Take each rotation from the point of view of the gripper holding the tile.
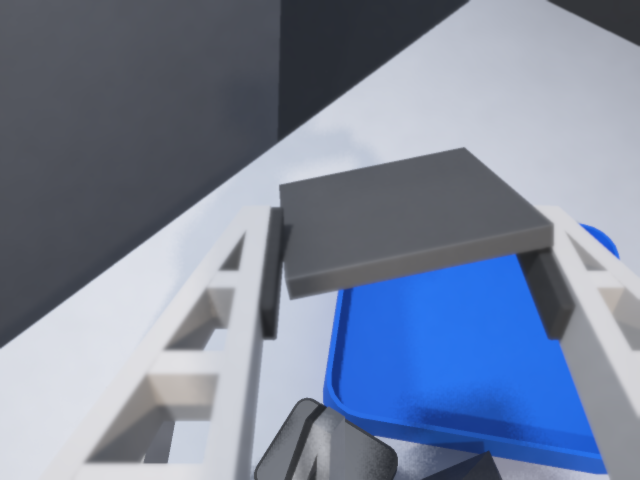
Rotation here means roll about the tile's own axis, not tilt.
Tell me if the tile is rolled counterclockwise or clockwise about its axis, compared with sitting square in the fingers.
counterclockwise
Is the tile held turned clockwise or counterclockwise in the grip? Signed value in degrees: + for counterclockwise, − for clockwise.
10
